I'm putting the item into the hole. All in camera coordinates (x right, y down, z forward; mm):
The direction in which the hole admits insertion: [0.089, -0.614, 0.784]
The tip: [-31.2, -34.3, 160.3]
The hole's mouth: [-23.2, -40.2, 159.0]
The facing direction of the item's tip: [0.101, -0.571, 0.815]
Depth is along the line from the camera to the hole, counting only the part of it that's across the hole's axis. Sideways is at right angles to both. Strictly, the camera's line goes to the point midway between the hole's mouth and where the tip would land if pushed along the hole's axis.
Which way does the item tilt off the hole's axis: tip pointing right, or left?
right

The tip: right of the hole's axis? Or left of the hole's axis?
left

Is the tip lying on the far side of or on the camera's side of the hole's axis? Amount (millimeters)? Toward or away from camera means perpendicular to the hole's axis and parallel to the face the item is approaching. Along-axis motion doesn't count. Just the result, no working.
far side, 8.7 mm

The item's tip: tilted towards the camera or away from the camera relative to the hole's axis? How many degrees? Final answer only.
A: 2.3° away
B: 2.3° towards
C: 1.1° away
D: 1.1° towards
A
